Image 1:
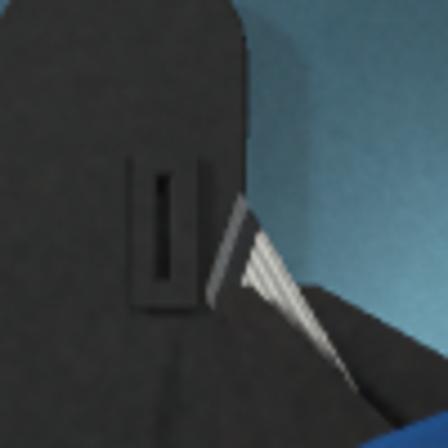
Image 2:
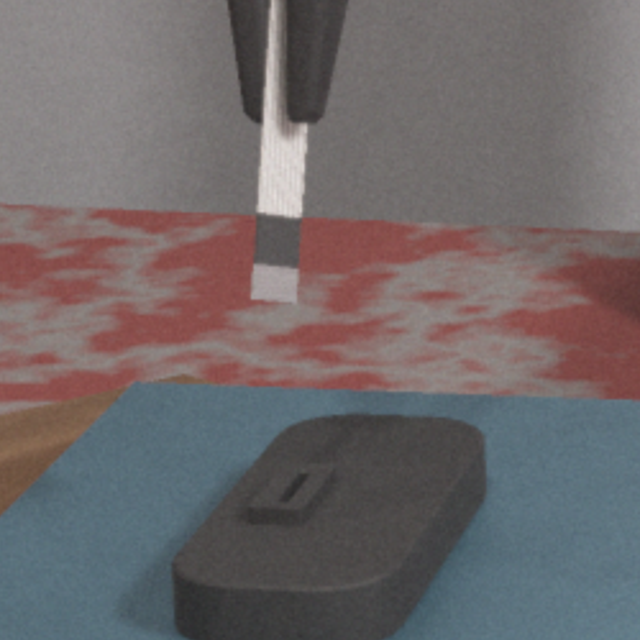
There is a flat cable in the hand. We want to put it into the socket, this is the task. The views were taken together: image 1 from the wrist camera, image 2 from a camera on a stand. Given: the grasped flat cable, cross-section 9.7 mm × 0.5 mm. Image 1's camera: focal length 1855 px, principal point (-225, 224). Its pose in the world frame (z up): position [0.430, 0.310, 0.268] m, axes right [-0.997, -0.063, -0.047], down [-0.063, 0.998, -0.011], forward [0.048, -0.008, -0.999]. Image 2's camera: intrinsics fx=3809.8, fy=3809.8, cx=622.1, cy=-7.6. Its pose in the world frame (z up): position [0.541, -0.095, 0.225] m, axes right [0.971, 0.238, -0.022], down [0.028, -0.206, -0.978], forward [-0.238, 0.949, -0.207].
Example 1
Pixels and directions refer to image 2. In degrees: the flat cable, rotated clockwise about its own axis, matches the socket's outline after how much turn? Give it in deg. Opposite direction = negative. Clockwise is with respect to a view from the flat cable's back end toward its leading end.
-14

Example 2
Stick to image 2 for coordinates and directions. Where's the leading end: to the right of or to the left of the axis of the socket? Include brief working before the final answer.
Leading end at (273, 301), socket at (292, 485)
Gap along the axis ≈ 21.9 mm
Pushed straight in, it lands at (281, 480)
Its miss has a component of 11.1 px left
Scale that way ≈ 8.58 px/mm
Offset = 11.1 / 8.58 = 1.3 mm
Answer: Left

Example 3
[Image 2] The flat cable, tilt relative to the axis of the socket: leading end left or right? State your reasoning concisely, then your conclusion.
Leading end at (273, 301)
20 mm back along its center line: (285, 129)
If it were straight, that would be at (266, 133)
The difference has a component of 18.5 px right
At about 8.67 px/mm, that's 18.5 / 8.67 = 2.1 mm
Its back end leans asin(2.1 / 20) = 6° that way, so its leading end points left
Answer: Left

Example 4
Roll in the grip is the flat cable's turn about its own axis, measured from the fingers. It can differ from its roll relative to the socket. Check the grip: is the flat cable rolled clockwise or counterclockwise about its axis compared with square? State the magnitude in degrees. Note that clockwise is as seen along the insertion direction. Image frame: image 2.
14 deg clockwise

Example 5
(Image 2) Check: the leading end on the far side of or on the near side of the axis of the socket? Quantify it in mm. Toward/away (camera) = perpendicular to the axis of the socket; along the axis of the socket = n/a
2.1 mm to the far side

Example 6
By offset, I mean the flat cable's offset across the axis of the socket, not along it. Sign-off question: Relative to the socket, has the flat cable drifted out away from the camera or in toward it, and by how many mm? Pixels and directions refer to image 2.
Out away from the camera, 2.1 mm

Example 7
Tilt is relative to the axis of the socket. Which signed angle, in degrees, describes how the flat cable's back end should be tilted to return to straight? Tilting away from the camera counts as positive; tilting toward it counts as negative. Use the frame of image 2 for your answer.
-18°
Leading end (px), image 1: (224, 245)
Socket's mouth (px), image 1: (164, 228)
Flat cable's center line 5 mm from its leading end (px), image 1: (233, 263)
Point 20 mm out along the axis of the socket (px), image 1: (199, 226)
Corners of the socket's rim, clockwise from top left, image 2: (299, 470), (310, 470), (286, 501), (274, 500)
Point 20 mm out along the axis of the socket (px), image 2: (286, 321)
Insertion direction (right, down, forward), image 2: [0.02, 0.98, 0.21]
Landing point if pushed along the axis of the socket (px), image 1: (182, 245)
